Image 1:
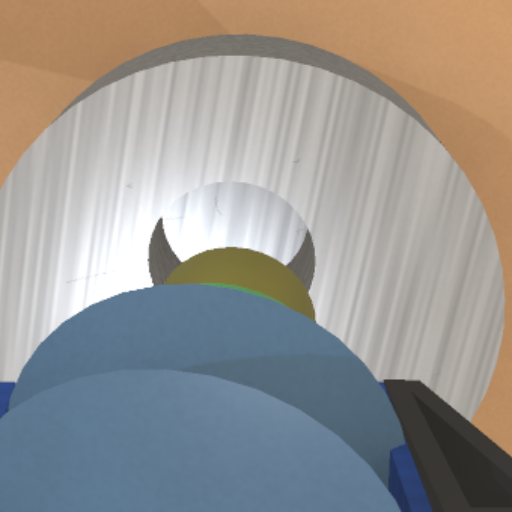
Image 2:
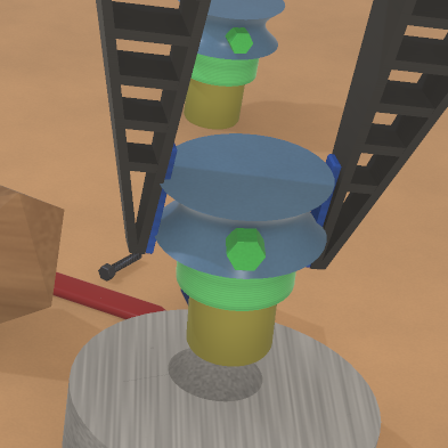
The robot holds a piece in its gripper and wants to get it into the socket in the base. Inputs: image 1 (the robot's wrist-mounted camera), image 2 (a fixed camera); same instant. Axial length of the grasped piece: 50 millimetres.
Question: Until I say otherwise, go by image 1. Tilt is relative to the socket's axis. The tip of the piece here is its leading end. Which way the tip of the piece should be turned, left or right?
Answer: It should be turned to the left.
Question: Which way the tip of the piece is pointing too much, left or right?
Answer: It points too much to the right.
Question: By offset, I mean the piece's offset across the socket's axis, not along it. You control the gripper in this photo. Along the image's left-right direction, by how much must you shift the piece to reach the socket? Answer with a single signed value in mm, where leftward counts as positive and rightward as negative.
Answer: +1 mm
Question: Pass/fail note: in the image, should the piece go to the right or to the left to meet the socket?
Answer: To the left
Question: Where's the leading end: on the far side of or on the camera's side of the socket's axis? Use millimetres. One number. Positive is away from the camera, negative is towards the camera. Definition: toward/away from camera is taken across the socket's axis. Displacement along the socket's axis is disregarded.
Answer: 3
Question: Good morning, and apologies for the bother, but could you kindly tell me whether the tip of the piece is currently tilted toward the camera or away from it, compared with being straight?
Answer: Toward
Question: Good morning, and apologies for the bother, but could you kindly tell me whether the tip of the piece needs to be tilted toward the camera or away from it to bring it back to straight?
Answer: Away
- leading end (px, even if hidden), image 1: [235, 317]
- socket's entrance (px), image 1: [231, 261]
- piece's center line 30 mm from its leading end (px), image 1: [205, 446]
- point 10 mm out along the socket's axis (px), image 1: [228, 288]
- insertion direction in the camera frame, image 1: [0.08, -0.28, 0.96]
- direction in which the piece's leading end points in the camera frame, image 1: [0.16, -0.31, 0.94]
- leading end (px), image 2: [228, 342]
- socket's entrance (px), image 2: [215, 373]
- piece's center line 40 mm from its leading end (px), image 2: [241, 210]
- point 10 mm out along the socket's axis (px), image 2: [220, 342]
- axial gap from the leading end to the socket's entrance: 12 mm
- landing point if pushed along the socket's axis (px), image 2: [221, 380]
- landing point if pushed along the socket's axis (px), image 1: [237, 281]
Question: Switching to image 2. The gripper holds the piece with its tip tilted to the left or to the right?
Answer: The tip is tilted to the right.
